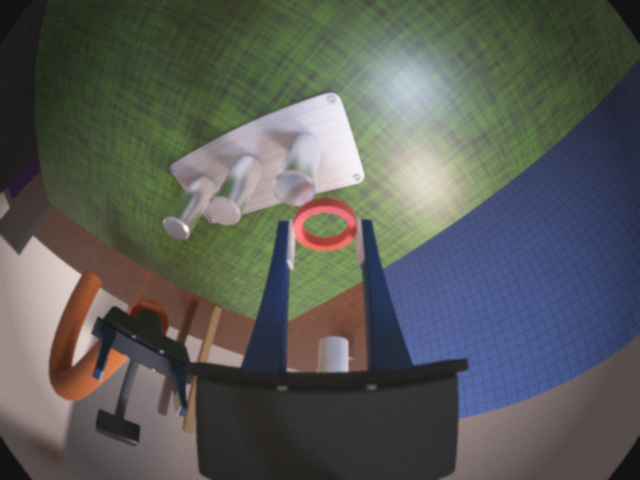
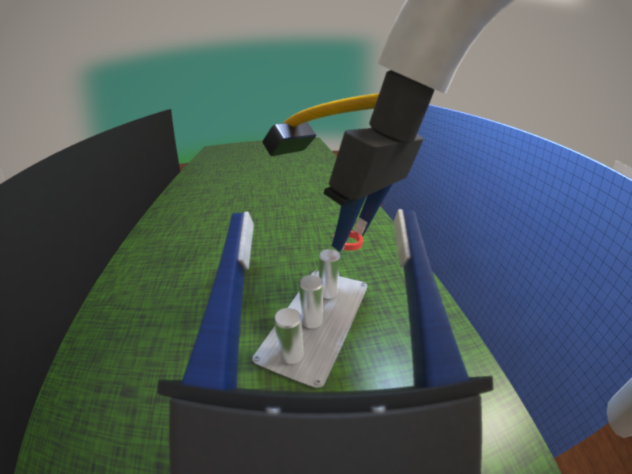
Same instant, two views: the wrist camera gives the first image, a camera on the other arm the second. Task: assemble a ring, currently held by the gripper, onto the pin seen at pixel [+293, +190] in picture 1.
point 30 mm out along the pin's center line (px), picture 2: x=330, y=231
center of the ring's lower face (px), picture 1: x=325, y=221
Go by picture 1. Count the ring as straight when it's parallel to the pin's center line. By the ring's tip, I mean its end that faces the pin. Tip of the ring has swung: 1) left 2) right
1
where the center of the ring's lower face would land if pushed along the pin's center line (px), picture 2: x=347, y=251
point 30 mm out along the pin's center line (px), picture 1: x=283, y=227
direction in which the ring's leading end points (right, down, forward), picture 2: [-0.06, 0.86, 0.50]
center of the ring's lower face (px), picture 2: x=347, y=242
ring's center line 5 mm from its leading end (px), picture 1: x=325, y=228
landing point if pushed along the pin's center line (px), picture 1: x=326, y=207
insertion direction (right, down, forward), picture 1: [0.06, -0.72, 0.69]
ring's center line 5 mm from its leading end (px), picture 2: x=348, y=238
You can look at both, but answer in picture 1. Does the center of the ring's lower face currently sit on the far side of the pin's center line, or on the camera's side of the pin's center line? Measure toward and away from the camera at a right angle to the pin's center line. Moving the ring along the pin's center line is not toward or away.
far side
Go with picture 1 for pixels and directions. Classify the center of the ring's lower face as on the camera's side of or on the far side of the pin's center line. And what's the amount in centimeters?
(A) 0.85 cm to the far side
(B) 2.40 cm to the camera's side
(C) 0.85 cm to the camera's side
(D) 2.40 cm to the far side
A
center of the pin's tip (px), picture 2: x=329, y=254
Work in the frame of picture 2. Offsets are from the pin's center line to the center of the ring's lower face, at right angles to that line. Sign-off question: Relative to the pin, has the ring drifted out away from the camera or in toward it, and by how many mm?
Out away from the camera, 7.6 mm
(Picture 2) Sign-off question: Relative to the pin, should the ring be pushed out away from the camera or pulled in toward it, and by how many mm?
In toward the camera, 7.6 mm
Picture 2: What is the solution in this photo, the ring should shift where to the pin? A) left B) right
A
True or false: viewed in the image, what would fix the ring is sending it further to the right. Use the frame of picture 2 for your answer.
False
